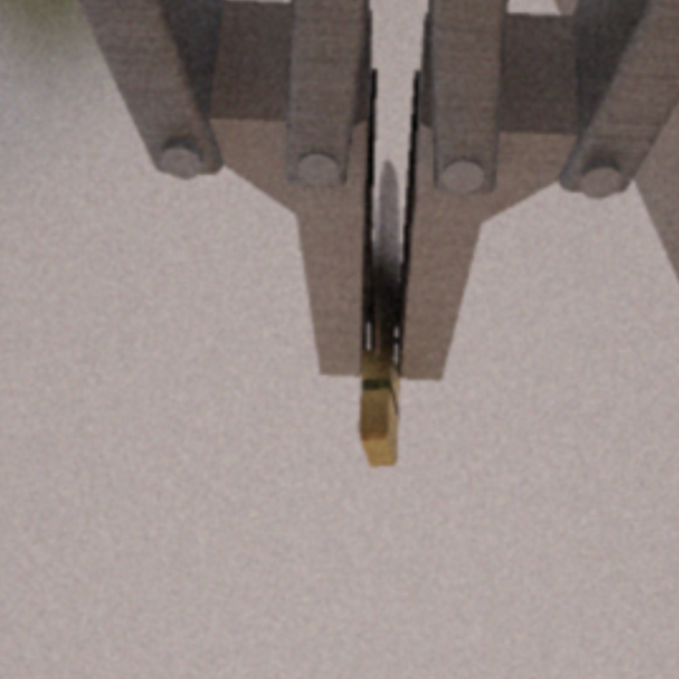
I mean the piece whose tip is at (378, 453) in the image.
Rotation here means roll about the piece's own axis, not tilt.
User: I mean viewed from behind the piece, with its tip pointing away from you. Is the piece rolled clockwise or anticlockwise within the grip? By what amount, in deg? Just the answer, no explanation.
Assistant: 11° clockwise
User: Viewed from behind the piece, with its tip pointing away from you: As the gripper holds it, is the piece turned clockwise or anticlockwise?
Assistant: clockwise
